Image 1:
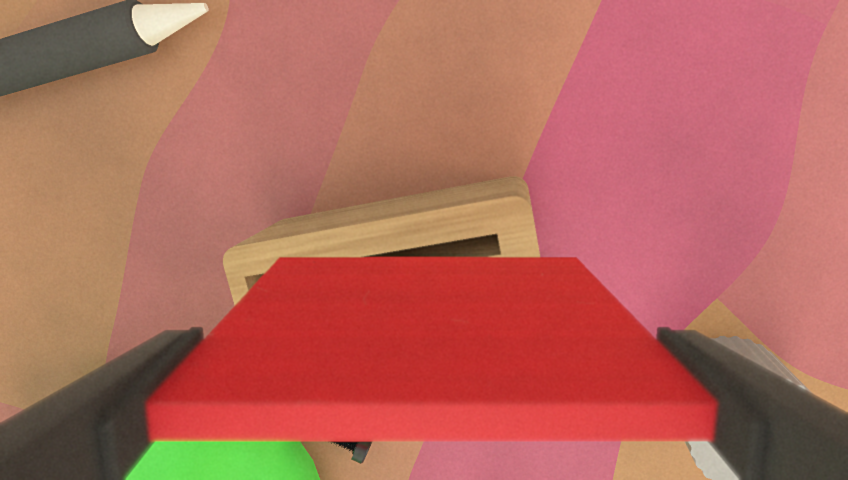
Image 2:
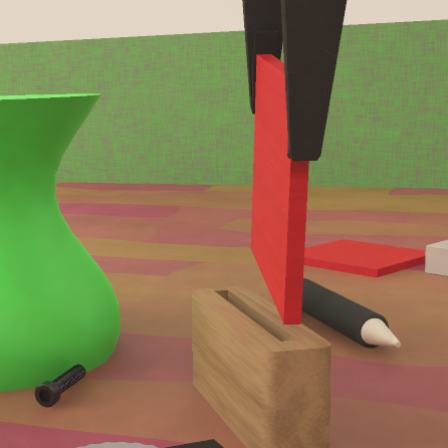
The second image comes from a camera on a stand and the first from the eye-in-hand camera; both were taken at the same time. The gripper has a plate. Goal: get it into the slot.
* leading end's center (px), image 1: [427, 267]
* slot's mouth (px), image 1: [368, 266]
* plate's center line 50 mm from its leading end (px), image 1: [429, 353]
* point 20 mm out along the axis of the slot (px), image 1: [349, 289]
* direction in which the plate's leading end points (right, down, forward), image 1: [0.00, -0.22, 0.98]
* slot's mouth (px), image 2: [251, 312]
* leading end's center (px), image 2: [272, 282]
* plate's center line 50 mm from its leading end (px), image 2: [278, 134]
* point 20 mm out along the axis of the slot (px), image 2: [251, 257]
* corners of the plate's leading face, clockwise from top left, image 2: [250, 249], [264, 248], [300, 324], [283, 324]
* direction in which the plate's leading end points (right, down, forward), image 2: [0.03, 0.96, 0.29]
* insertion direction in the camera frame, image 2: [0.03, 0.99, 0.16]
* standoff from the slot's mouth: 15 mm
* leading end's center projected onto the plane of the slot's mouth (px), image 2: [272, 326]
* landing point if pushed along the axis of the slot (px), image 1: [435, 251]
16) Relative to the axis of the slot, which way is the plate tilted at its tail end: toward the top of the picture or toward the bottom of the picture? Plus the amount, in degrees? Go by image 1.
up, 1 degree
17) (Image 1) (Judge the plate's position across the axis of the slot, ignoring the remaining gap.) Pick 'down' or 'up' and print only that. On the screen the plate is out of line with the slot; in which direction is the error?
up
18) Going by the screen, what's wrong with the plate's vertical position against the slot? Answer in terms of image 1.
It's high
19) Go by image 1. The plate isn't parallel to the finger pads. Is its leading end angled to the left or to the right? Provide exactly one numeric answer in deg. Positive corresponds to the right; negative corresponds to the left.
0
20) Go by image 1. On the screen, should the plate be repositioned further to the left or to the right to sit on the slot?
It should be repositioned further to the left.
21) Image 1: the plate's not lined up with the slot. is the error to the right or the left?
to the right
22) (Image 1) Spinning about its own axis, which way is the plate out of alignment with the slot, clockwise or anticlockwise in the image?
It's out clockwise.
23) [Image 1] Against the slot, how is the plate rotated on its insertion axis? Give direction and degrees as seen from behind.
Clockwise 12°
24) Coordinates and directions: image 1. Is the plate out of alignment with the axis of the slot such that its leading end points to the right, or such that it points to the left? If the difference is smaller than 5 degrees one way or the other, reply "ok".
left
